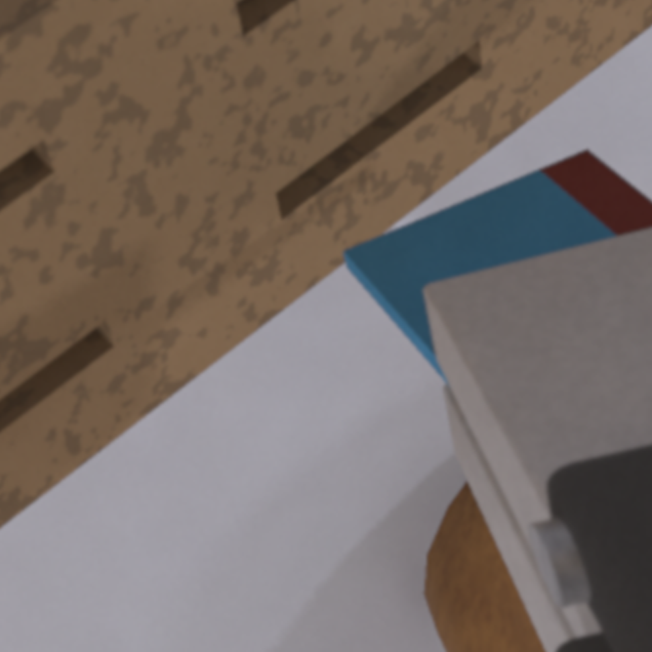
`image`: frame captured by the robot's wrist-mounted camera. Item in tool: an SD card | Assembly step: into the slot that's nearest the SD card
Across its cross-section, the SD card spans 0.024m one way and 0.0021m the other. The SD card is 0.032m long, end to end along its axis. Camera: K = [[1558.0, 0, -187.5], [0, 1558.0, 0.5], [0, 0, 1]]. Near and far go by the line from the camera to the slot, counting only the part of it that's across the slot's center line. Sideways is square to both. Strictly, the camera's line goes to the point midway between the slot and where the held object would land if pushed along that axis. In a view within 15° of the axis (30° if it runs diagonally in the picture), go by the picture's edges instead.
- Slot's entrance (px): [381, 129]
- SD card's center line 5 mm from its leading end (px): [498, 238]
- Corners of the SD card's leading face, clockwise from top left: [341, 249], [585, 147], [588, 165], [345, 266]
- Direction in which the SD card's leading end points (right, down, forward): [-0.20, -0.43, 0.88]
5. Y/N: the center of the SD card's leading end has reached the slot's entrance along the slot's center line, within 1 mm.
No
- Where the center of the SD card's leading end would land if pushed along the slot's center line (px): [379, 149]
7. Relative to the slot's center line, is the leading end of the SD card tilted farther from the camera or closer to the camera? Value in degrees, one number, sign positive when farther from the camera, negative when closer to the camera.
16
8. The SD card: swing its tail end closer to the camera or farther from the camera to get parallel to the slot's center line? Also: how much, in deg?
16° farther
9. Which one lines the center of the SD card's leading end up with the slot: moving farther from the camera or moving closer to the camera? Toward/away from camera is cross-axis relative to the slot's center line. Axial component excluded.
Closer
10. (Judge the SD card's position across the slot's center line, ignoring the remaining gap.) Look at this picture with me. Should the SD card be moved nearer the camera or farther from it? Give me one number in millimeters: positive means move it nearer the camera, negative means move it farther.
+1.7 mm
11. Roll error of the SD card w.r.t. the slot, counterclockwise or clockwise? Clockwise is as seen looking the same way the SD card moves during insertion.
Clockwise
